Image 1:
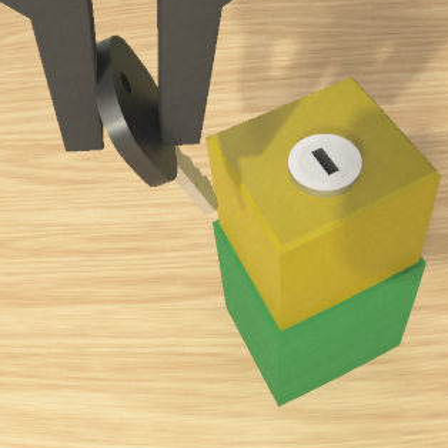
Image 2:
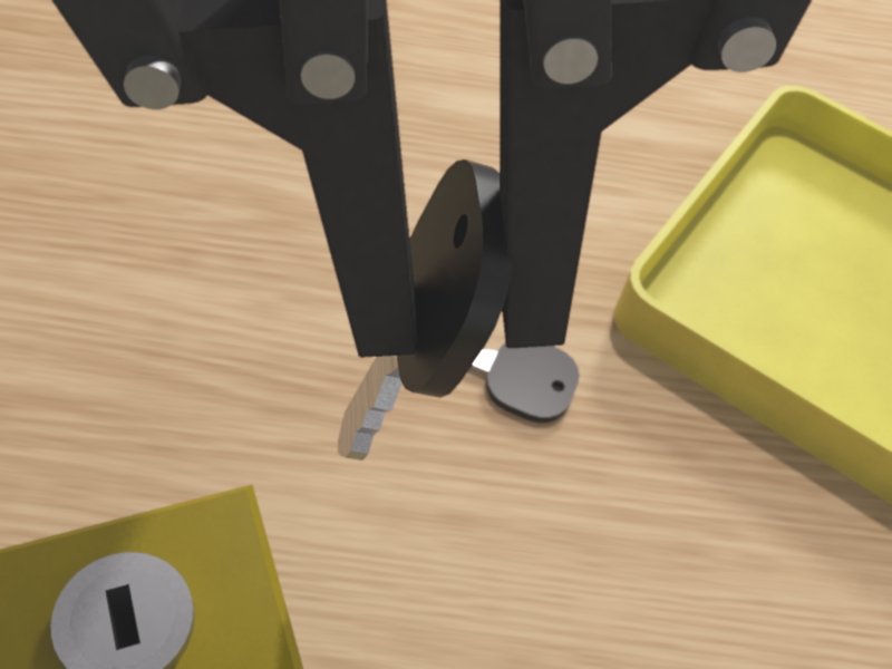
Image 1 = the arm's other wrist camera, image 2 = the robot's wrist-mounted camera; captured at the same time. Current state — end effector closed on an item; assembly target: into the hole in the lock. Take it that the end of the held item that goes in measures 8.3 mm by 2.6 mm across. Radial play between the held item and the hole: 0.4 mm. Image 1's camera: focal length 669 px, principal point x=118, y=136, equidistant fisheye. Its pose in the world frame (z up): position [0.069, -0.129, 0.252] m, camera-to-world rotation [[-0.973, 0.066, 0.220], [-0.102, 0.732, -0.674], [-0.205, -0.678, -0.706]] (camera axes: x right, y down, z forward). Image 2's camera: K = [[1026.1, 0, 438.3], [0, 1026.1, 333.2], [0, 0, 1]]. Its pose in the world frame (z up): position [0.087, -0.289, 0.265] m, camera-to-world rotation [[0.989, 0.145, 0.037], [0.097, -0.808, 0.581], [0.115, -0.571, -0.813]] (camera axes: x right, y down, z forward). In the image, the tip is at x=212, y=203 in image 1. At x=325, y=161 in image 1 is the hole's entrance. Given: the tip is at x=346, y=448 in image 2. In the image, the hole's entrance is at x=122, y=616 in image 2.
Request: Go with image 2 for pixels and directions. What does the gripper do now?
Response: Tilt the item's upper end 17 deg left and 3 deg to the near side, pivoting on its tip. Roll it 17 deg counterclockwise, as seen from its upper end. Shift the item 33.4 mm left and 13.5 mm to the near side. Then slide it straight in.
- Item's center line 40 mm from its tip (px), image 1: x=128, y=101
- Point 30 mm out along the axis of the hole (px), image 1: x=327, y=74
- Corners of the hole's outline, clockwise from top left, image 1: x=310, y=152, x=321, y=147, x=339, y=170, x=328, y=175
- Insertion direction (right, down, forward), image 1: [0.21, 0.68, 0.71]
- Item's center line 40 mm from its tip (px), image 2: x=458, y=261
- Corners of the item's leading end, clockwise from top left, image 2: x=337, y=440, x=354, y=443, x=355, y=457, x=338, y=454
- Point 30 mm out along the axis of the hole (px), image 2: x=87, y=528
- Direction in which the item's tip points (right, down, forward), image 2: [-0.39, 0.62, 0.68]
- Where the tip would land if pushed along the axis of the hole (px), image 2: x=342, y=496
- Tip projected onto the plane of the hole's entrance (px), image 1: x=218, y=242
